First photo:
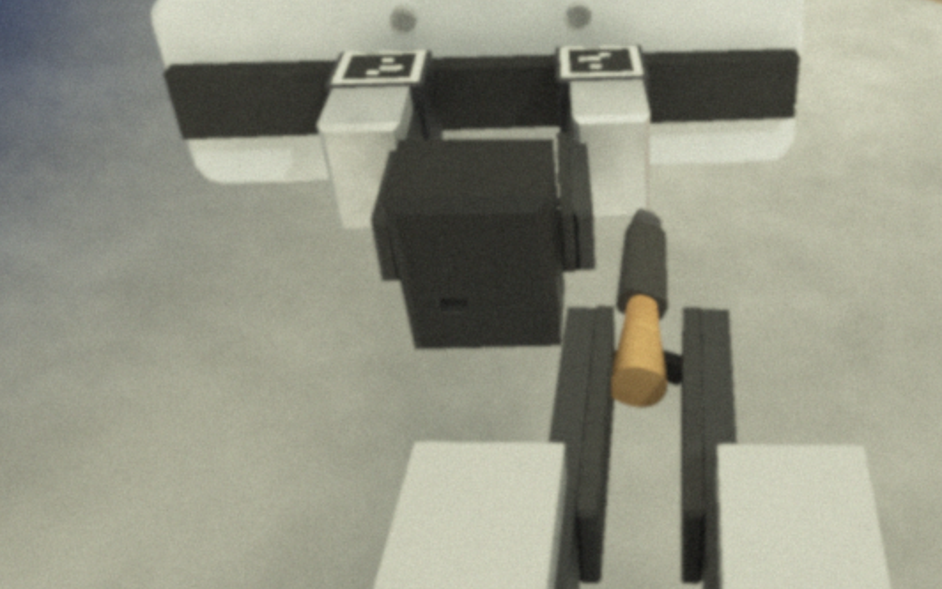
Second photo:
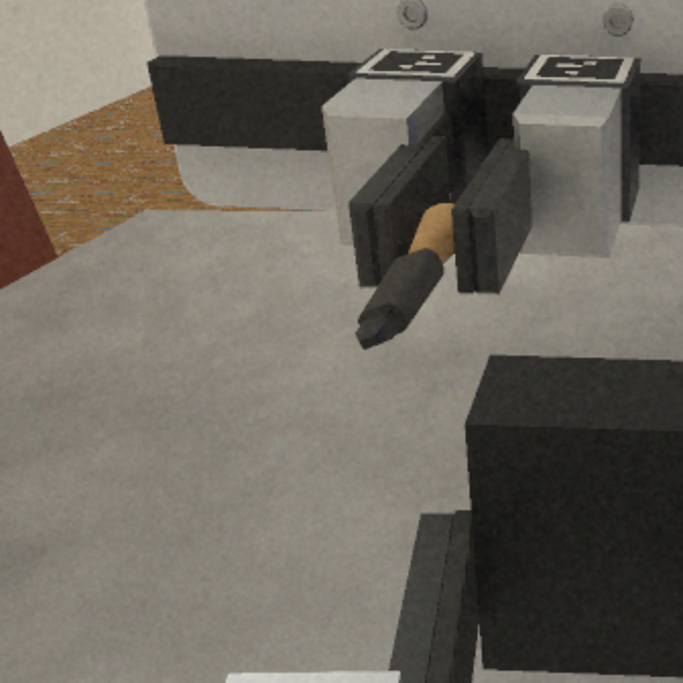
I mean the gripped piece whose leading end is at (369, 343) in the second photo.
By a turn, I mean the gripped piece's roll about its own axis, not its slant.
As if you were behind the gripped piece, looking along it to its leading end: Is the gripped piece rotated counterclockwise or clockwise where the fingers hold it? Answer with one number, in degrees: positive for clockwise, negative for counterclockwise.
23

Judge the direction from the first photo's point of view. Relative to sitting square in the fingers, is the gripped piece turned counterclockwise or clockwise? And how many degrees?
Clockwise, 23°

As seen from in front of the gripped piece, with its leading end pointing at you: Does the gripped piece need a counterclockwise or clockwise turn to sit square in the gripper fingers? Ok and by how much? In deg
Clockwise, 23°
